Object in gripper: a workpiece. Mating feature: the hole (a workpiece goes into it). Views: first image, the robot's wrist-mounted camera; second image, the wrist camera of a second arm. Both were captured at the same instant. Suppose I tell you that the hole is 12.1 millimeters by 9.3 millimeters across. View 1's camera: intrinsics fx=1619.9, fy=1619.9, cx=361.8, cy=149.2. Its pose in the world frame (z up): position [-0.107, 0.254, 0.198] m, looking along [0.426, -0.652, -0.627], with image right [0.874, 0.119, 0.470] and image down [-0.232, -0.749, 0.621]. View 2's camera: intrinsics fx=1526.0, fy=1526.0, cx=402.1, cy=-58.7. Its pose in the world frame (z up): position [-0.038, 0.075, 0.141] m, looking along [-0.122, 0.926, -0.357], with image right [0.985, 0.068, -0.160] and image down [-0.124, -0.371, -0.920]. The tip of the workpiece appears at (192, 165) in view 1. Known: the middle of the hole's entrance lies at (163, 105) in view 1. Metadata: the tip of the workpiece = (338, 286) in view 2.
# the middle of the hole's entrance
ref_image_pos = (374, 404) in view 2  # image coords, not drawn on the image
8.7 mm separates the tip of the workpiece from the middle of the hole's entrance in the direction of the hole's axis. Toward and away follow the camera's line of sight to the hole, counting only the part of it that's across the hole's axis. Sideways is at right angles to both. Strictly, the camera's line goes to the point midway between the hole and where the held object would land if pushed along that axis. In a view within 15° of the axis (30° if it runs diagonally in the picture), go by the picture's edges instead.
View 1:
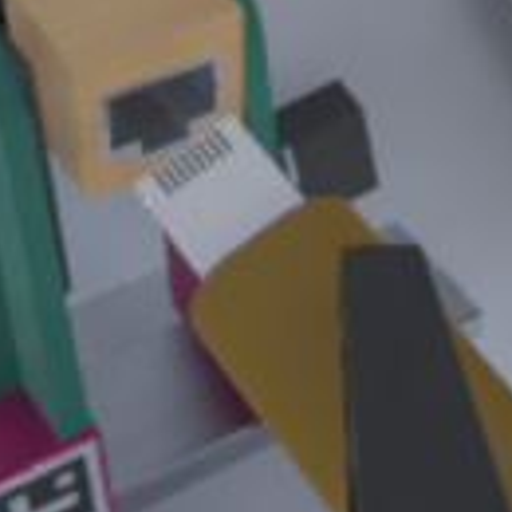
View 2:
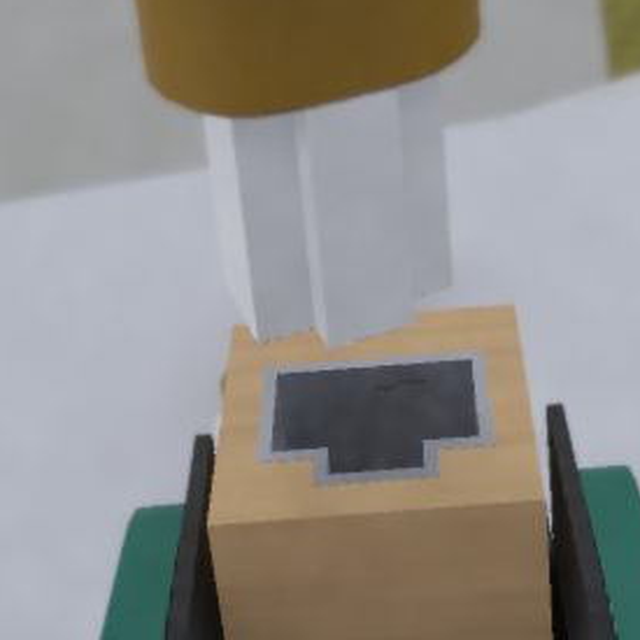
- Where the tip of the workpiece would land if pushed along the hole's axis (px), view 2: (351, 409)
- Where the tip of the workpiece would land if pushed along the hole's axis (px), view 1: (150, 112)
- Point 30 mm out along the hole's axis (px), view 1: (320, 302)
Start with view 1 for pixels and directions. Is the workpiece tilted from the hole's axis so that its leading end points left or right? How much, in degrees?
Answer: 0°
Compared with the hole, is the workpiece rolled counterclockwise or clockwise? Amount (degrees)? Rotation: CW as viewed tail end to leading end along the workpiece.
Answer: 21° counterclockwise
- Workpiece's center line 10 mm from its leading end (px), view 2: (323, 134)
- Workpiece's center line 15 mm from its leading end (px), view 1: (272, 265)
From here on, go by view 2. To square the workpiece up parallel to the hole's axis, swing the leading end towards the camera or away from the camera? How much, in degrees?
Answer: 0°
